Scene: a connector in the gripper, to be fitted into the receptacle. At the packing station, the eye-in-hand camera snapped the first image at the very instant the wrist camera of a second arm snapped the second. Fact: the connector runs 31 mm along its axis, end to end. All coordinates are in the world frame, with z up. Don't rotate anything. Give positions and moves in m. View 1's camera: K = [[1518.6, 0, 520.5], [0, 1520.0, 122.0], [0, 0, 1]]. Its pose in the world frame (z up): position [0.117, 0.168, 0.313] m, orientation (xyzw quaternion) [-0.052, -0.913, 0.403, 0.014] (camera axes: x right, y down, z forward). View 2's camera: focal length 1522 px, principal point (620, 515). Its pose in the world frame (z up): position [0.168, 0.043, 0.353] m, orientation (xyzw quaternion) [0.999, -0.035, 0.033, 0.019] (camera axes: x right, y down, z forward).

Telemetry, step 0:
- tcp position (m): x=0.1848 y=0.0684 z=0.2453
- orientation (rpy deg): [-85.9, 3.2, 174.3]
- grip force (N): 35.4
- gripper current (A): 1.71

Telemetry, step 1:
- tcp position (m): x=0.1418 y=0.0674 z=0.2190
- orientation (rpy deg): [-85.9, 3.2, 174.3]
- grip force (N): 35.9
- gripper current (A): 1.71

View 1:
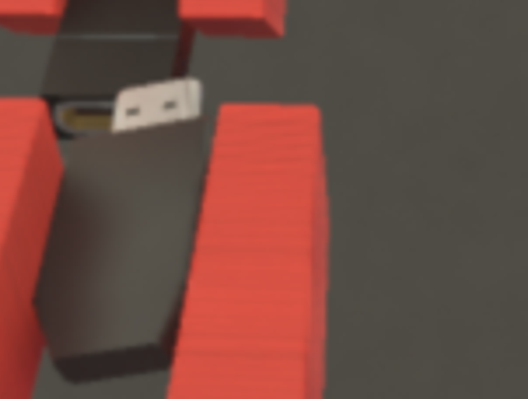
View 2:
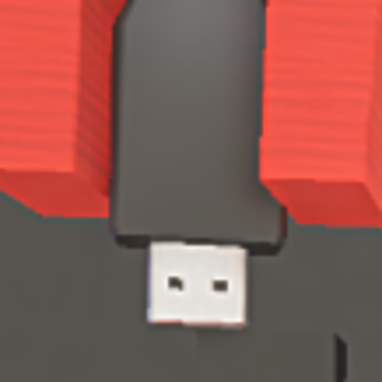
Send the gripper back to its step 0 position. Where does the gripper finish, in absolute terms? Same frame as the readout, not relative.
x=0.1848 y=0.0684 z=0.2453
